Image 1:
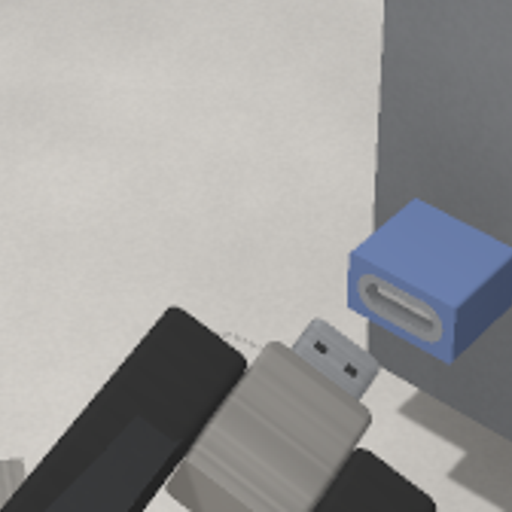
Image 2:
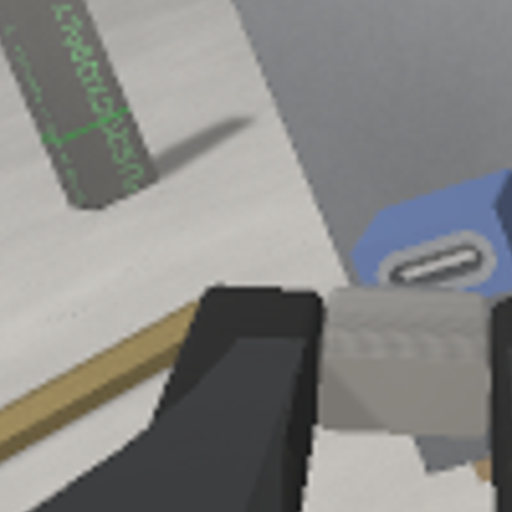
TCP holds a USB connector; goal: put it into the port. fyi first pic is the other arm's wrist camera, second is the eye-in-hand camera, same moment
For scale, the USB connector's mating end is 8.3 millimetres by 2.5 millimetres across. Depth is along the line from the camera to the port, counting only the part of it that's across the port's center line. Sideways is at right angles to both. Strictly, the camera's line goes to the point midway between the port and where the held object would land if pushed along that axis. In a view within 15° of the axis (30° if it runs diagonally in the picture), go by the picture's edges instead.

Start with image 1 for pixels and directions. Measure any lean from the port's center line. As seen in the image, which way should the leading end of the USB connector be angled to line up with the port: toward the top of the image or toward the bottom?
bottom
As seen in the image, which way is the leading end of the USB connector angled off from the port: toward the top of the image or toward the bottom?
top
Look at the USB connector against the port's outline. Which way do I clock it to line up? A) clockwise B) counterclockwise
B
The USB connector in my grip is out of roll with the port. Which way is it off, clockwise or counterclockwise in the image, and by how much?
Clockwise, by 23.6°.
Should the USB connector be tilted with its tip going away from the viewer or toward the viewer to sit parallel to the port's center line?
toward
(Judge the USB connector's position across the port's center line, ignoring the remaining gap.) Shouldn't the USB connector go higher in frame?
No
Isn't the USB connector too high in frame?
Yes
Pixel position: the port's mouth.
(399, 308)
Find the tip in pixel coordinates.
(346, 345)
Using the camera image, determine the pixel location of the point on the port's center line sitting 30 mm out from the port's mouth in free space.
(204, 483)
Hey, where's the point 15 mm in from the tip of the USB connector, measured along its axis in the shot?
(274, 445)
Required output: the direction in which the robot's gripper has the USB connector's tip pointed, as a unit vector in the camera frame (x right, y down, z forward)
[0.43, -0.42, 0.80]
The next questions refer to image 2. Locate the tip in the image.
(408, 298)
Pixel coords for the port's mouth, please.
(436, 268)
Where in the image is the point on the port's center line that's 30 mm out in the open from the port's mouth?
(358, 409)
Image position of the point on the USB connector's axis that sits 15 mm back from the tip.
(405, 355)
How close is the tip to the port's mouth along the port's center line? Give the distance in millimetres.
8.1 mm
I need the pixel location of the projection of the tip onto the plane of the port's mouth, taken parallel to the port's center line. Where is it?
(427, 265)
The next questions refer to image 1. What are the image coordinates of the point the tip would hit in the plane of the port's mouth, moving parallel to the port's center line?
(395, 301)
